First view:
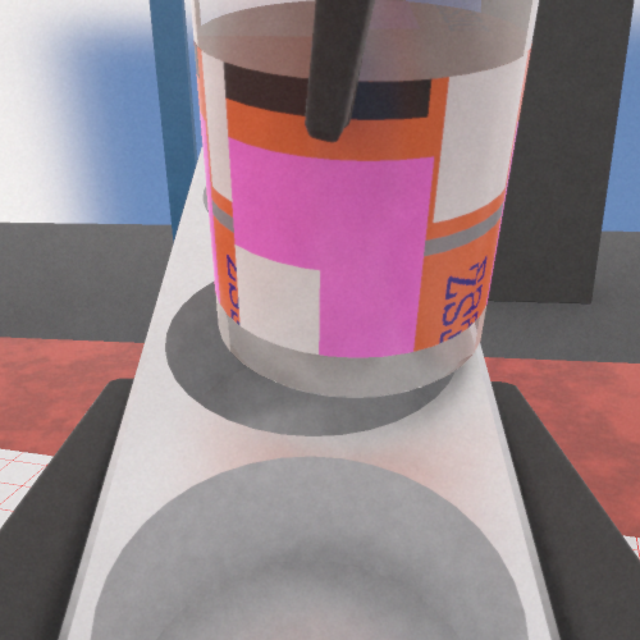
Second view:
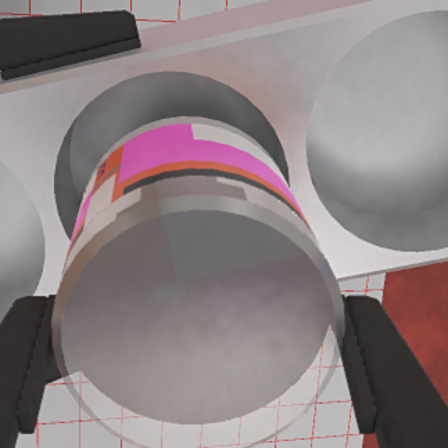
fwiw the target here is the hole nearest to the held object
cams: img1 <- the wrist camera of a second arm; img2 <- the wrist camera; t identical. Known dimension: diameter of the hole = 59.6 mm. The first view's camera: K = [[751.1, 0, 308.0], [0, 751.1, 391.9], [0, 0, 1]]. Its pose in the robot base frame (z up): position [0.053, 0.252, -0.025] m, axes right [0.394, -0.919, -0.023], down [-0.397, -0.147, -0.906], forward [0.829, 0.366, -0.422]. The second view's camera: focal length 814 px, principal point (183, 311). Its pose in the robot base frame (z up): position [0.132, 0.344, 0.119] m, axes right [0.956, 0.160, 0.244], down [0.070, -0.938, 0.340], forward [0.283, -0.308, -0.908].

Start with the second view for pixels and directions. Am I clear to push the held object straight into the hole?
No. Tilt the held object's rear end 3 degrees left, pivoting on its leading end. Shift the held object 4 mm left and 7 mm closer to the camera. Then guide it straight in.
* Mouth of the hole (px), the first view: (312, 334)
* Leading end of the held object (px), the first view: (349, 323)
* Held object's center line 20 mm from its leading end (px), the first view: (353, 233)
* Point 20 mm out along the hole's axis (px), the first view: (313, 247)
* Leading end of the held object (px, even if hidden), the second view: (186, 219)
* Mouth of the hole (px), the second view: (171, 191)
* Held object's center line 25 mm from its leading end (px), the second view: (190, 254)
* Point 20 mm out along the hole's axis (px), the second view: (169, 217)
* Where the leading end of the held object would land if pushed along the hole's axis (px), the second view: (186, 217)
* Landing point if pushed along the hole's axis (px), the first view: (349, 328)
